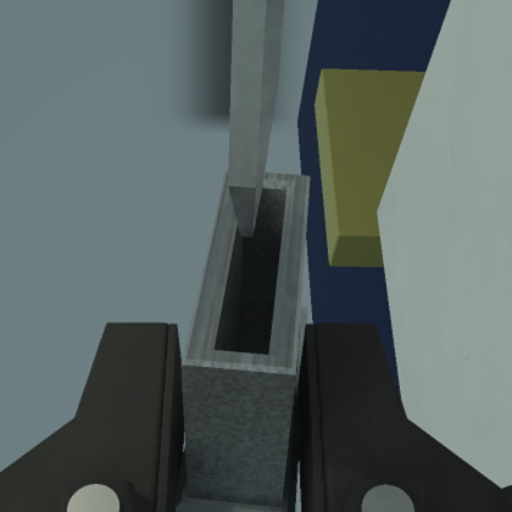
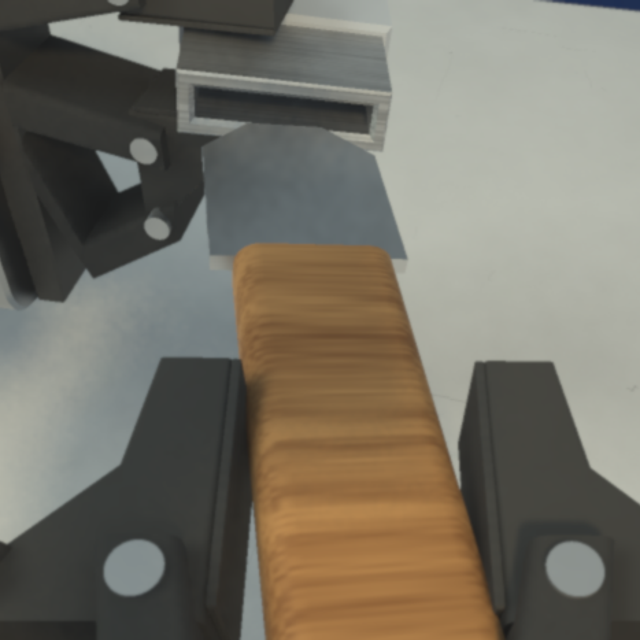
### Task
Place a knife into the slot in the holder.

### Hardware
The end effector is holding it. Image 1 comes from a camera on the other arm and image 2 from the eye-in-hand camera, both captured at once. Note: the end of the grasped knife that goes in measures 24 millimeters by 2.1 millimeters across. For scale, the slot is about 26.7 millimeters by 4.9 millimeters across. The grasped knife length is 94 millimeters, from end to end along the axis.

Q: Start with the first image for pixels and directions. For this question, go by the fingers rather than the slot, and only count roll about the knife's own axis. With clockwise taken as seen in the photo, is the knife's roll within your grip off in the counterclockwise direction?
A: No

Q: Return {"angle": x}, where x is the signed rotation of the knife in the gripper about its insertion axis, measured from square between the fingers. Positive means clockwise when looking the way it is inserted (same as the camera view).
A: {"angle": 8}

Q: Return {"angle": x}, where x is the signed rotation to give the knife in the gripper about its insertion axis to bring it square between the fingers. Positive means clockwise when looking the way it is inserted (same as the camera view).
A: {"angle": -8}

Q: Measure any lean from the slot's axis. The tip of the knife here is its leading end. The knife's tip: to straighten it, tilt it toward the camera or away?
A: Away, by 6°.
